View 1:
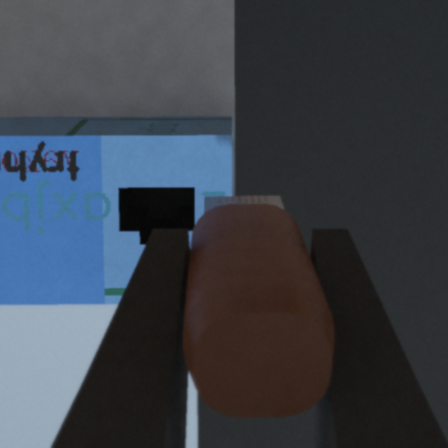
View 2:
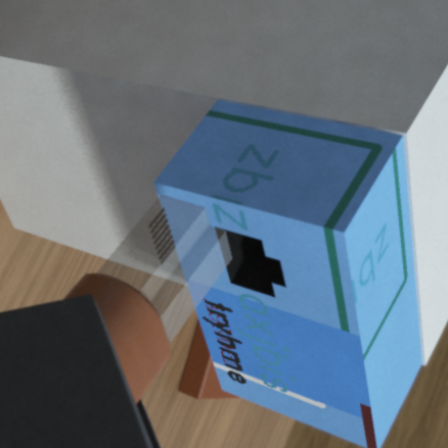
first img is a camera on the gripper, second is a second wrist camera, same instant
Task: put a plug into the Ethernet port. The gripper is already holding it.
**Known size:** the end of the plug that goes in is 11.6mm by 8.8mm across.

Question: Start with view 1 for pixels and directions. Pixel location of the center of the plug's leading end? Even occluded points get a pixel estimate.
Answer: (242, 216)
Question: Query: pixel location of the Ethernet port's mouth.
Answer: (156, 209)
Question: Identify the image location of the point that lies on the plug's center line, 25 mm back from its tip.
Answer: (249, 267)
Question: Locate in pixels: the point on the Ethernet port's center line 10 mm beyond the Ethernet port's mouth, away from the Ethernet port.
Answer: (150, 227)
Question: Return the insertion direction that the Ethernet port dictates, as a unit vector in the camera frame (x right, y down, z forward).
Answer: [-0.02, -0.13, 0.99]
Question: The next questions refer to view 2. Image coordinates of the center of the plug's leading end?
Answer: (193, 231)
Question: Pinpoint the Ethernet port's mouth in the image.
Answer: (245, 262)
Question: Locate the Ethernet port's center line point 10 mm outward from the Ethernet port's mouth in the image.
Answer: (210, 314)
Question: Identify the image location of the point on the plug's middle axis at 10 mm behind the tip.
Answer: (150, 286)
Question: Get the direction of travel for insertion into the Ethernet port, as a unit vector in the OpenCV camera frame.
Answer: [0.56, -0.67, 0.49]
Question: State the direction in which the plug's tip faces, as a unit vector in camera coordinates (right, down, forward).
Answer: [0.59, -0.65, 0.49]
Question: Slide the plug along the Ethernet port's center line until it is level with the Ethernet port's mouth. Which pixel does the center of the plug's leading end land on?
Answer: (221, 192)
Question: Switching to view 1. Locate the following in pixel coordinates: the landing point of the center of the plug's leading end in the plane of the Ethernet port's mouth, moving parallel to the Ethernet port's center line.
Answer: (241, 203)
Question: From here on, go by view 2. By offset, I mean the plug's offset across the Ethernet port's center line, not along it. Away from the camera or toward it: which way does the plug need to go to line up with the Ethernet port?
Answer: away
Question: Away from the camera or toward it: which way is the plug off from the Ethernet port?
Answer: toward
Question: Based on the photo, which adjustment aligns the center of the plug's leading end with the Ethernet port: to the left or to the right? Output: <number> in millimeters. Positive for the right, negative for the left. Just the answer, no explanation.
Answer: 8.1
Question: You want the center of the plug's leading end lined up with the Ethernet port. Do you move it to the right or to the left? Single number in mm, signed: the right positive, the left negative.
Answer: 8.1
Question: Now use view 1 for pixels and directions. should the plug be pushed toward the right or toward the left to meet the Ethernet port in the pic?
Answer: toward the left
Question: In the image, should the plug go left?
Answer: Yes
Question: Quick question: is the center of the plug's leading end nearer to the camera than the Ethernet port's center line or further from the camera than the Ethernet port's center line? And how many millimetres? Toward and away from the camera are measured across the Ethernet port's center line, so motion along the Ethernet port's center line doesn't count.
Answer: 3.0 mm nearer
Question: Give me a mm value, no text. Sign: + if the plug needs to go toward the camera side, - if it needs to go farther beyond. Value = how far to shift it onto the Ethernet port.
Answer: -3.0
